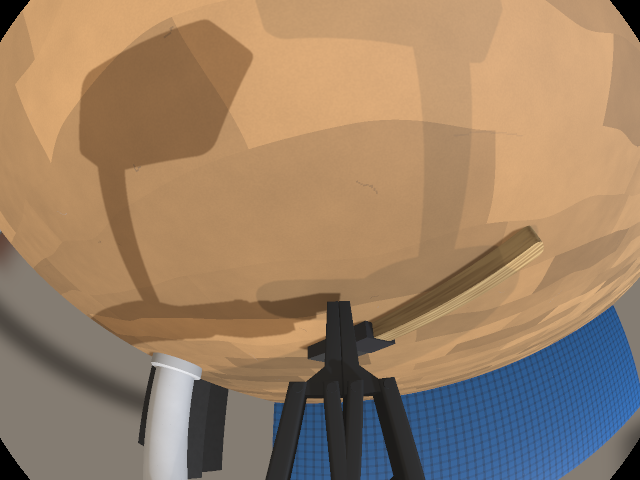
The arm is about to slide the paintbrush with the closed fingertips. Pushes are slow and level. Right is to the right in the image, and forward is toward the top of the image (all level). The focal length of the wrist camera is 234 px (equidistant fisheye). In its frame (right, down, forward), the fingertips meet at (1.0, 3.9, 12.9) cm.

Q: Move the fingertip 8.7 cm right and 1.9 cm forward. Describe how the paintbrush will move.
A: It slides, and turns clockwise by about 10° (seen from above).

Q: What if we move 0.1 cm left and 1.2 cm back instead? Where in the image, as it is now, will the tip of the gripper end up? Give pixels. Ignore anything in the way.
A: (334, 317)
